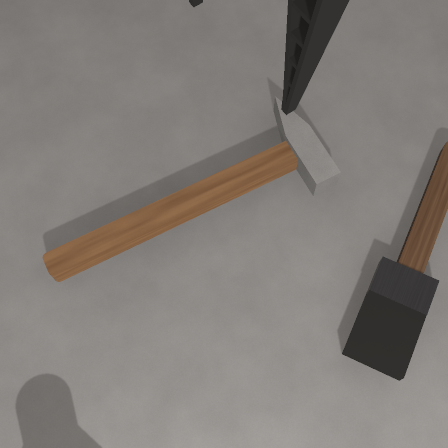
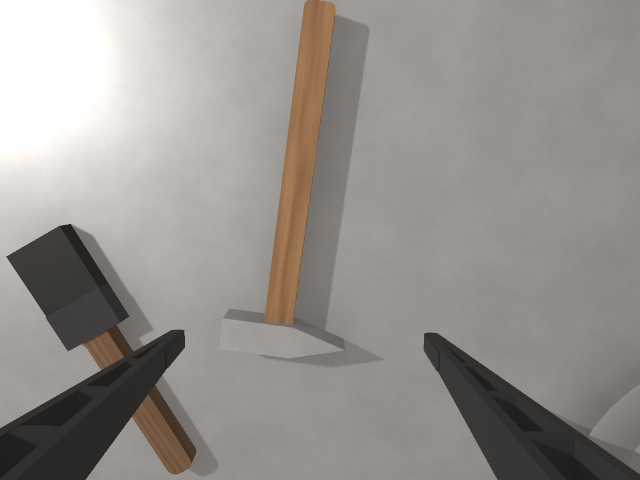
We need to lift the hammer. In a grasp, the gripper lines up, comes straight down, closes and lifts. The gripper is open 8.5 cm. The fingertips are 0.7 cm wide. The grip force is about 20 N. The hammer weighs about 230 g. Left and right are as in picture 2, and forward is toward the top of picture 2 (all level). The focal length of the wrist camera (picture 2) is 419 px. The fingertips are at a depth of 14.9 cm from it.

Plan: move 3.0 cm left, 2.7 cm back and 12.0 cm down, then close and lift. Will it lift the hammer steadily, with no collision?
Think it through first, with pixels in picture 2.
Open fingertips: [199, 310] and [330, 311]
Their height above the table: 0.8 cm
Way in: clear.
The fingers overlap it by 1.2 cm from their tips.
Width at the pads: 4.3 cm
Once gripped, the pads press on it about 5° from head-on.
Weight: about 230 g
Center of mass: [276, 312], 1.3 cm horizontally from the middle of where it's gripped
The pads can hold that.
Answer: Yes.

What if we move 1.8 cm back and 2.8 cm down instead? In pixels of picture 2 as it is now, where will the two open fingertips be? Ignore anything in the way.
[207, 355] and [406, 358]

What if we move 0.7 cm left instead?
[166, 338] and [405, 340]

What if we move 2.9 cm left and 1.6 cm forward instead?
[100, 296] and [343, 299]

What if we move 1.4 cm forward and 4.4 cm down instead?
[214, 273] and [401, 275]

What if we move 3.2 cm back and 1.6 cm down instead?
[201, 400] and [411, 402]

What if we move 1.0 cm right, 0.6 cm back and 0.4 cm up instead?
[210, 360] and [453, 363]
